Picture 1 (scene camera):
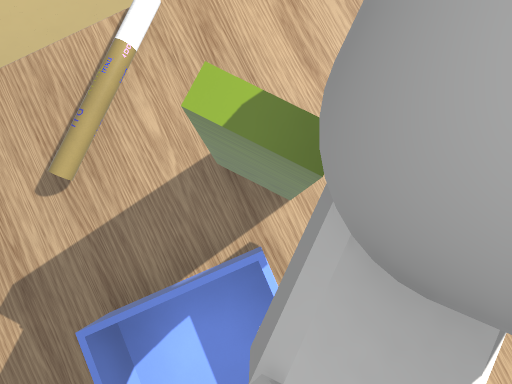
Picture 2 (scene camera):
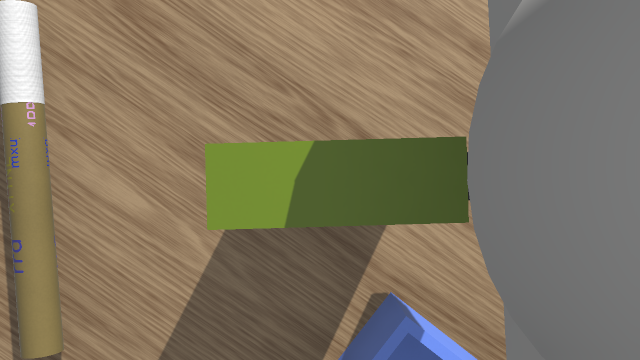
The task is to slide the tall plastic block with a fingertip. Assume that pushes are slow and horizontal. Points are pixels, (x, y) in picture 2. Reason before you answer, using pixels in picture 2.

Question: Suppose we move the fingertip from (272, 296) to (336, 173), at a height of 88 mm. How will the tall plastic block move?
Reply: Center of mass: (331, 182)
The push is 88 mm up, and the edge of the base is 11 mm past the center of mass.
Tipping takes table friction over about 0.1, and most tables have more.
Answer: It starts to tip over.
